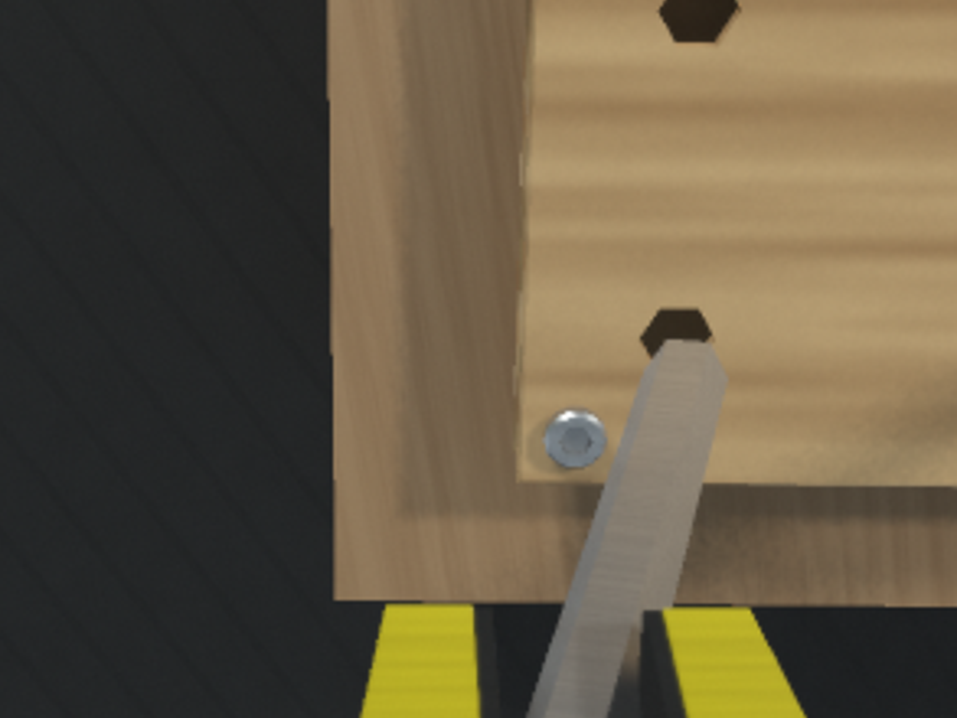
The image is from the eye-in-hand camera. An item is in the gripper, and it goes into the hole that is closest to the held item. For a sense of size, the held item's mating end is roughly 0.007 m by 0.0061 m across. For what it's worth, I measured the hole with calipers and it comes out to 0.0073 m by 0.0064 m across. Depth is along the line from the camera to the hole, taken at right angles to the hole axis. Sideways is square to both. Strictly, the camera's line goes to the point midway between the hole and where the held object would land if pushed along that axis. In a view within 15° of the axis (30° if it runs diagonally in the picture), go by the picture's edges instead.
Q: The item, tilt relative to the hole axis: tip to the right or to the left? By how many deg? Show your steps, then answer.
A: Tip at (686, 372)
50 mm back along its center line: (594, 688)
If it were straight, that would be at (781, 667)
The difference has a component of 184.7 px to the left
At about 16.27 px/mm, that's 184.7 / 16.27 = 11.4 mm
Its tail end leans asin(11.4 / 50) = 13° that way, so its tip points to the right
Answer: 13° right
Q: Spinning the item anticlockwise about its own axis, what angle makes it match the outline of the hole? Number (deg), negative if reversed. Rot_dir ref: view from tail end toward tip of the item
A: 1
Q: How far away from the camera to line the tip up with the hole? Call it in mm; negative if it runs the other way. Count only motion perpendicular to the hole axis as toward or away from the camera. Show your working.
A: Tip at (686, 372), hole at (677, 339)
Gap along the axis ≈ 22.4 mm
Pushed straight in, it lands at (659, 286)
Its miss has a component of 56.4 px nearer to the camera
Scale that way ≈ 9.86 px/mm
Offset = 56.4 / 9.86 = 5.7 mm
Answer: 5.7
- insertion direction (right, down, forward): [0.04, -0.44, 0.90]
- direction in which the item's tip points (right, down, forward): [0.26, -0.47, 0.84]
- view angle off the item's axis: 24°
